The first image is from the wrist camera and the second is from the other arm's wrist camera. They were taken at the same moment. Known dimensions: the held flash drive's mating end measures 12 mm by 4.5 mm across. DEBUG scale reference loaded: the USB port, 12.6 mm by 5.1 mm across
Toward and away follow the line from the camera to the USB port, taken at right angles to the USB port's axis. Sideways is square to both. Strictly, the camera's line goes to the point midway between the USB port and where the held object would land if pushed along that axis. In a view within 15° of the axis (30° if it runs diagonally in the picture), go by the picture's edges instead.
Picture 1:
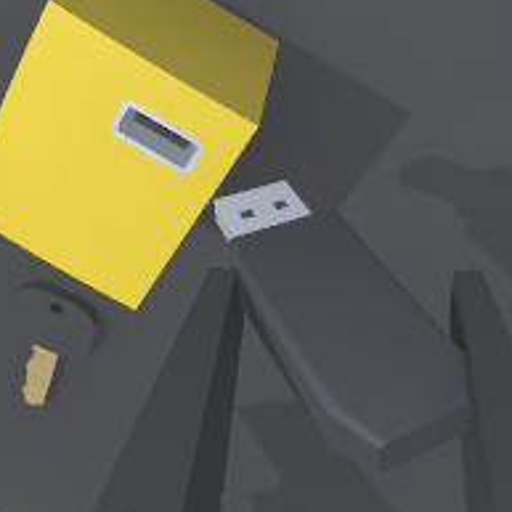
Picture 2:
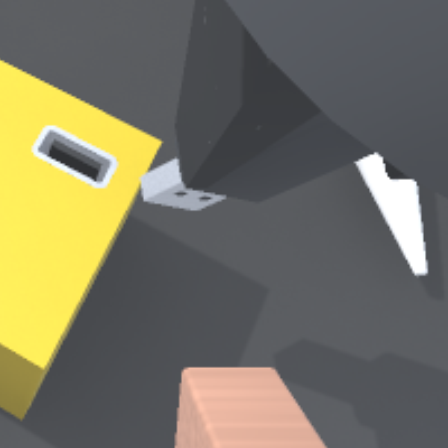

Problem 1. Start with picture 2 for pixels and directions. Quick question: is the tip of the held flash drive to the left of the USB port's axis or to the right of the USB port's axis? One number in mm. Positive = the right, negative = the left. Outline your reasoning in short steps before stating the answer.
Leading end at [167, 194], USB port at [74, 156]
Gap along the axis ≈ 3.0 mm
Pushed straight in, it lands at [164, 201]
Its miss has a component of 99.8 px to the right
Scale that way ≈ 5.82 px/mm
Offset = 99.8 / 5.82 = 17.1 mm
So: 17.1
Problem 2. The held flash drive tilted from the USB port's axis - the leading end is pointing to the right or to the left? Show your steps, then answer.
Leading end at [167, 194]
30 mm back along its center line: [301, 129]
If it were straight, that would be at [212, 110]
The difference has a component of 94.5 px to the right
At about 7.1 px/mm, that's 94.5 / 7.1 = 13.3 mm
Its rear end leans asin(13.3 / 30) = 26° that way, so its leading end points to the left
So: Left
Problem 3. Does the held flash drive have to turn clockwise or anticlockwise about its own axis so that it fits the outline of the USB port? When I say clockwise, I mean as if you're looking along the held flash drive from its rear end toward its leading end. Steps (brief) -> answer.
Across its leading end, its midline runs from [166, 181] to [169, 206]
Matched to the USB port, that would run from [171, 185] to [164, 203]
So it's rolled about 33° anticlockwise
So: Clockwise
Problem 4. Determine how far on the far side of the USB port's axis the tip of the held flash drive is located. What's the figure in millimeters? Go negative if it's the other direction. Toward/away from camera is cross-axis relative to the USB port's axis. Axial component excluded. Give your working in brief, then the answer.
Picture 2: leading end at [167, 194], USB port at [74, 156]
Picture 1: leading end at [250, 200], USB port at [157, 138]
Let g be the gap along the axis, d the offset away from picture 2's camera, and s the offset to the right in picture 2
s ≈ 17.2 mm
In picture 2 it looks -1.2 mm out along the axis: 0.47 g + 0.88 d - 0.09 s = -1.2
In picture 1 it looks 2.3 mm out along the axis: 0.54 g - 0.84 d - 0.02 s = 2.3
Solving: g = 3.0 mm, d = -1.2 mm
So: -1.2
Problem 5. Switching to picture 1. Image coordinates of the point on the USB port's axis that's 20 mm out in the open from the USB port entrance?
[122, 210]
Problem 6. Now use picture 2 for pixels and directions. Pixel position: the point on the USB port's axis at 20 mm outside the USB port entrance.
[91, 101]
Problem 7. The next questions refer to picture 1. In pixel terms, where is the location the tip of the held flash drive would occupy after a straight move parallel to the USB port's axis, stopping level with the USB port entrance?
[252, 190]
